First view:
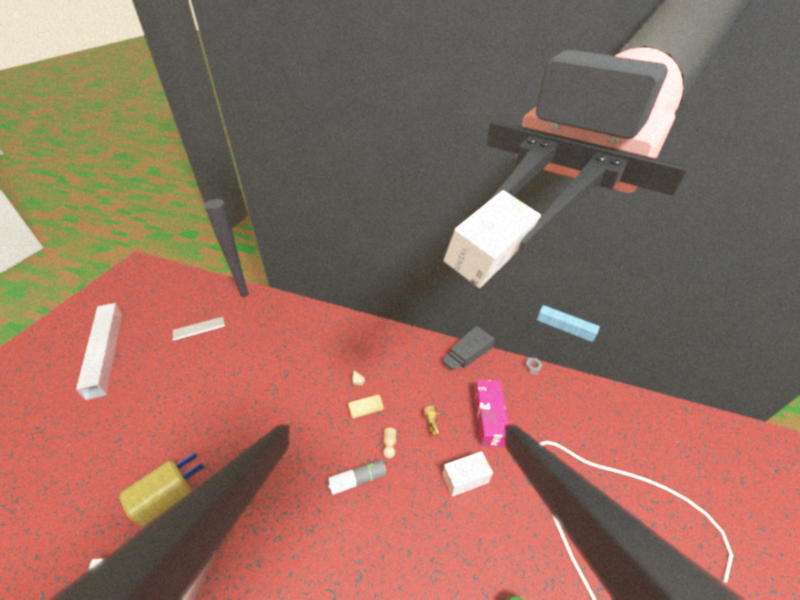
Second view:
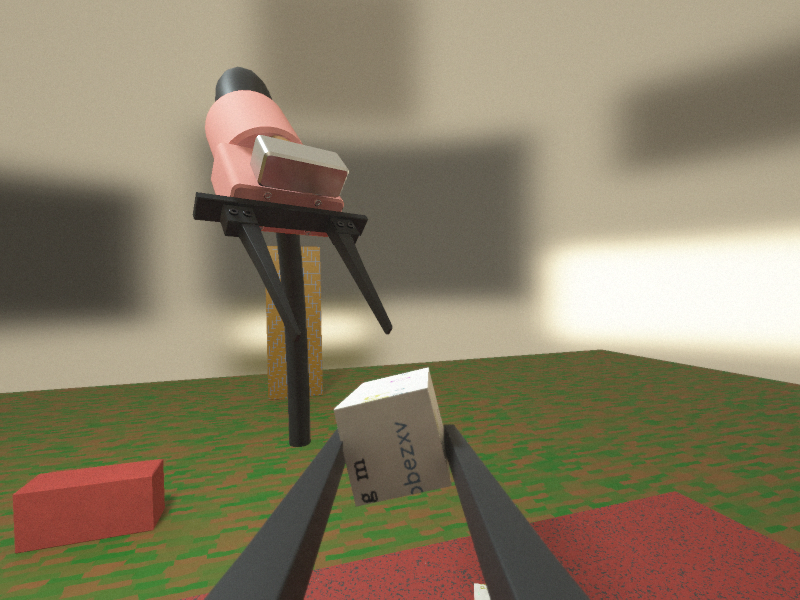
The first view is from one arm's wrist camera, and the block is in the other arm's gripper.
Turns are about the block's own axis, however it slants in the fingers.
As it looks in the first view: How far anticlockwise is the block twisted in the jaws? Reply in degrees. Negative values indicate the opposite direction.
-14
